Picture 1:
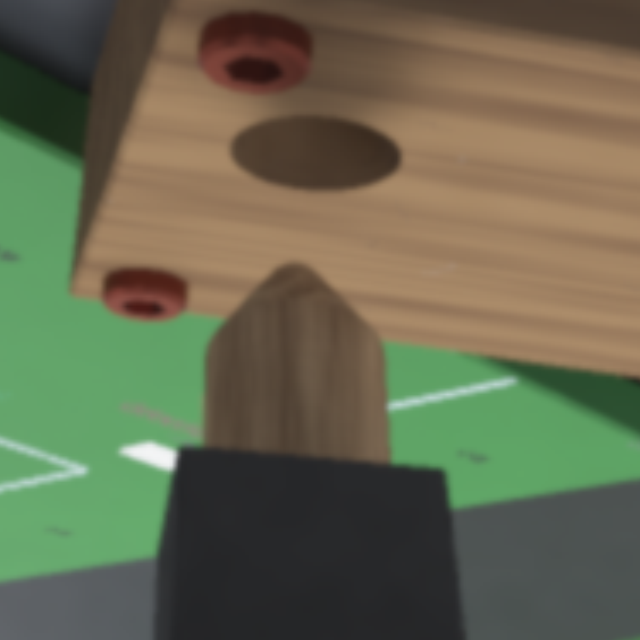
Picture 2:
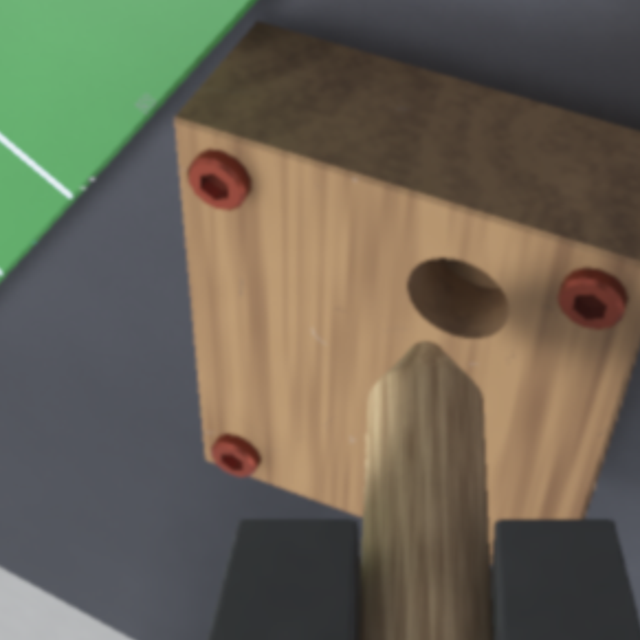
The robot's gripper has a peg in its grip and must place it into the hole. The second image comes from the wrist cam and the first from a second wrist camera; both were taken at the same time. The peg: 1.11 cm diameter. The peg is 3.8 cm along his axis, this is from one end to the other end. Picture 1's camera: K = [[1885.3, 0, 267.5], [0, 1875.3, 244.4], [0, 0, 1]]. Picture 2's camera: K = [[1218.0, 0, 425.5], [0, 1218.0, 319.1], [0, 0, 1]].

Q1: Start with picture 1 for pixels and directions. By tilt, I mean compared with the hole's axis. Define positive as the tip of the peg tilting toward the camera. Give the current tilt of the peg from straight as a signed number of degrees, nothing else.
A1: -20

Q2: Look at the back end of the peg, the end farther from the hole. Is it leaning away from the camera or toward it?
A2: Toward it

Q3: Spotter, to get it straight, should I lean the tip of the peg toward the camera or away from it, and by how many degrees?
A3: Toward the camera, 20°

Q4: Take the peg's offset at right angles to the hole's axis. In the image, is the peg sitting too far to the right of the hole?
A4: No

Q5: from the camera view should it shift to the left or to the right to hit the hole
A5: to the right

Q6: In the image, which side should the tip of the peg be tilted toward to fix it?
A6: Right
